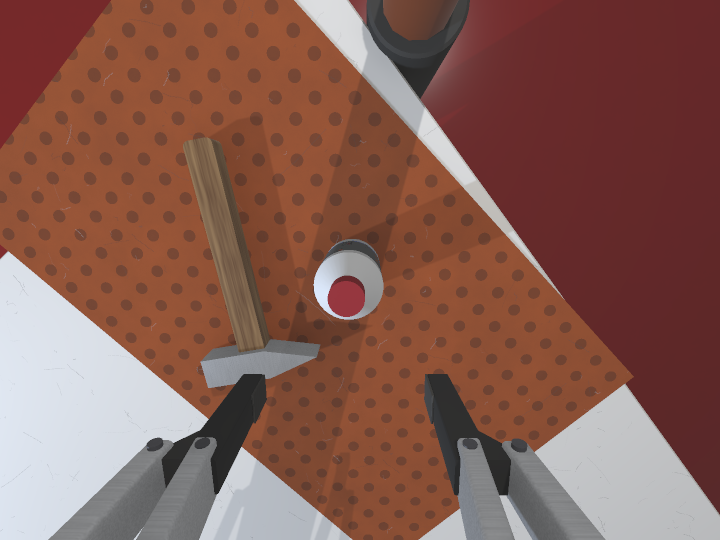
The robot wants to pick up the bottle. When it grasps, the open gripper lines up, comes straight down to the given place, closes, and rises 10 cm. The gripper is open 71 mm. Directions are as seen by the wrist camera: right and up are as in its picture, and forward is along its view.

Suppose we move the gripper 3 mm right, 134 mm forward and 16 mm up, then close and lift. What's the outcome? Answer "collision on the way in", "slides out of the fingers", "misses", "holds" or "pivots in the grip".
slides out of the fingers

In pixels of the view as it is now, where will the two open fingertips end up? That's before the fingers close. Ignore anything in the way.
(312, 314) and (398, 314)
